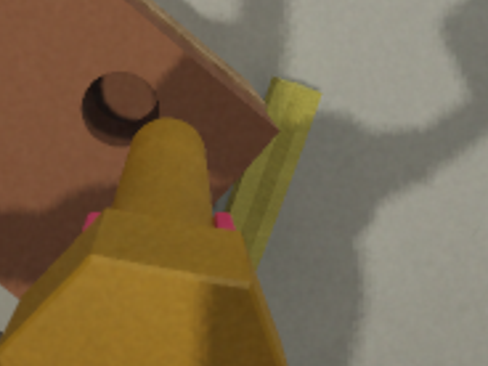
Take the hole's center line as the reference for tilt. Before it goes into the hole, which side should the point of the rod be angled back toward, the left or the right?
It should be angled back toward the left.

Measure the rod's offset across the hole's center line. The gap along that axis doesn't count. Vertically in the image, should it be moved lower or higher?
Higher

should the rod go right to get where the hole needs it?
no

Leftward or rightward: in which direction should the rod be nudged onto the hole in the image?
Leftward

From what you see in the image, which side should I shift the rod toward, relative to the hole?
The left
